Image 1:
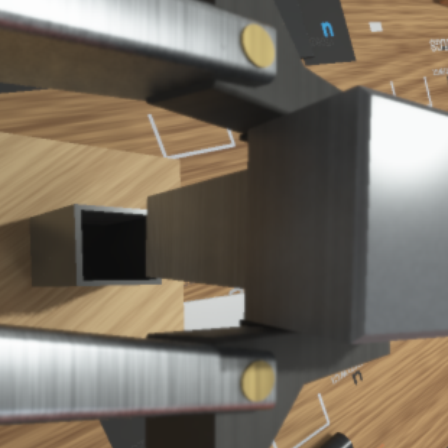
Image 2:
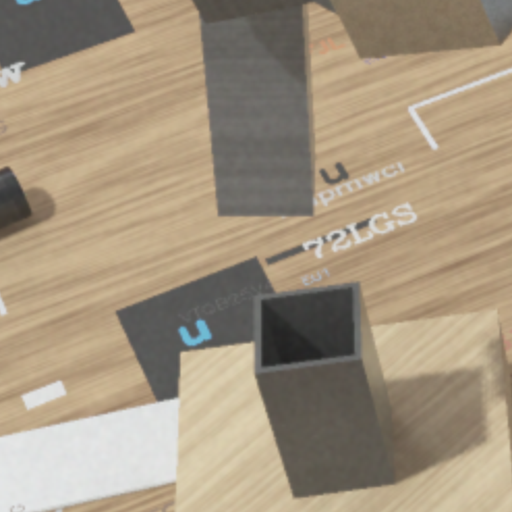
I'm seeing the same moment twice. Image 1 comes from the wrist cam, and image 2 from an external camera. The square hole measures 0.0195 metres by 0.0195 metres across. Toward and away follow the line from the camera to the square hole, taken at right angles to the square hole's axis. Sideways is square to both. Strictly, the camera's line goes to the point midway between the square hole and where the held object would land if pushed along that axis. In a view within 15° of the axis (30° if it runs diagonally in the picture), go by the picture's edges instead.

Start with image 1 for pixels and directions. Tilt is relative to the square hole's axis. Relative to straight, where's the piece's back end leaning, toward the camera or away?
It's leaning toward the camera.
